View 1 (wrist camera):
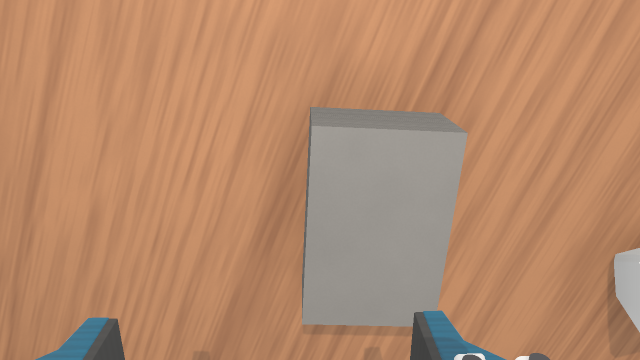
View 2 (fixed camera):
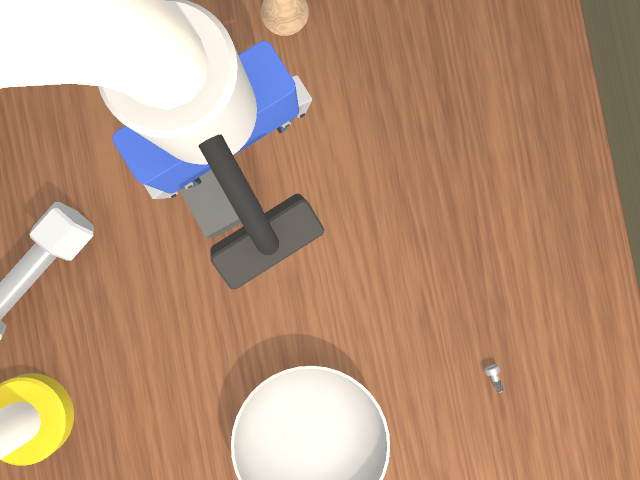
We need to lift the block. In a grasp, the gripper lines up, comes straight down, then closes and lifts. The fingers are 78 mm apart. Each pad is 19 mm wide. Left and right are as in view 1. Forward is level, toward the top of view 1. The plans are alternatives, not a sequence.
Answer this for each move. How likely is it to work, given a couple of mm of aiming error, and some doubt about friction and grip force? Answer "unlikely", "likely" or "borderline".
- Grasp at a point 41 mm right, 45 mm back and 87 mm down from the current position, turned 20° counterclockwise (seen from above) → borderline
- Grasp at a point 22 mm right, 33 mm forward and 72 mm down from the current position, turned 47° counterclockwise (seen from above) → unlikely
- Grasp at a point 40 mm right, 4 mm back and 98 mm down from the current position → likely
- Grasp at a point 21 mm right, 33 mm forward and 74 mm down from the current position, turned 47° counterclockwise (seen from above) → unlikely
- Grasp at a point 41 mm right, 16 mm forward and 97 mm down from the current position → likely
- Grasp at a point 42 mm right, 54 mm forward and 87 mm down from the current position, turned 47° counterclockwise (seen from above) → unlikely
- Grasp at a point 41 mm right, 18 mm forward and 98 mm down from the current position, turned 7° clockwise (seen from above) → likely
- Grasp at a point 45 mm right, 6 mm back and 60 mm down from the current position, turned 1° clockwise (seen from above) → unlikely
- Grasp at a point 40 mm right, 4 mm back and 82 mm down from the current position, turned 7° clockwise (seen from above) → likely
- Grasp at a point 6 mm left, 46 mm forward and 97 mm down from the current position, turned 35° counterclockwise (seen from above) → unlikely
